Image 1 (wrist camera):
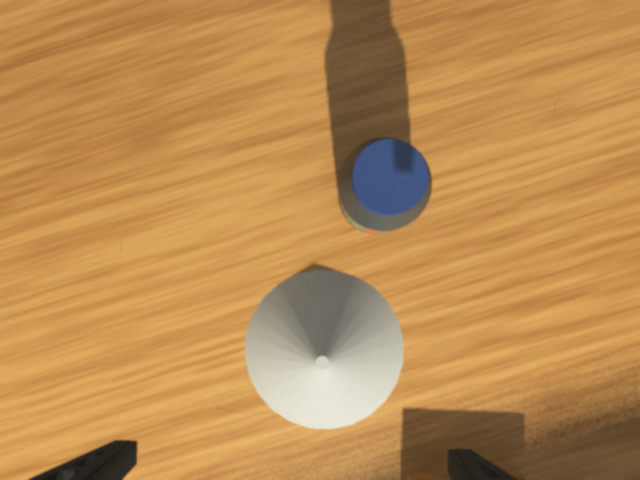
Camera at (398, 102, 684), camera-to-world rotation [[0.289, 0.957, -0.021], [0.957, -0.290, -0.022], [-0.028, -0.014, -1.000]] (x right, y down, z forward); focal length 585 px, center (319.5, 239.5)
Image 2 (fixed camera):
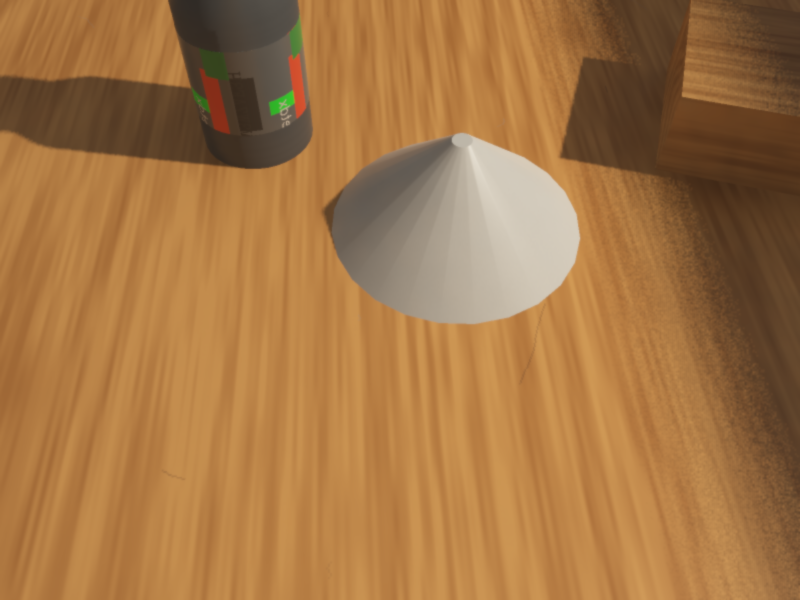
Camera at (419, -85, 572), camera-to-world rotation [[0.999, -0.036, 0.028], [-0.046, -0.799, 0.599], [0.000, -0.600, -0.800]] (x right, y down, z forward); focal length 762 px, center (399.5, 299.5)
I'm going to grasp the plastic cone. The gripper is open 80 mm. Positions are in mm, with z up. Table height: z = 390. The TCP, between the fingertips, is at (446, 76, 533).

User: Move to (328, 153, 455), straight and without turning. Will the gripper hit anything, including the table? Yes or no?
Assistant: No
